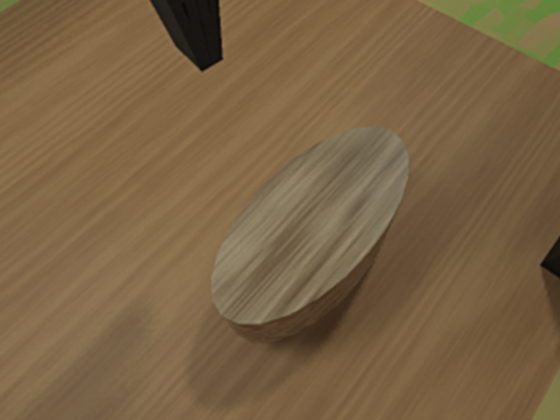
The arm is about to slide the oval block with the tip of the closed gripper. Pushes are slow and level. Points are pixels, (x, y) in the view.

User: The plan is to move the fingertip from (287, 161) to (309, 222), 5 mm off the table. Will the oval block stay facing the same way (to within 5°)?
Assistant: Yes.

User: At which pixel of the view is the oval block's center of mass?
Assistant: (316, 233)
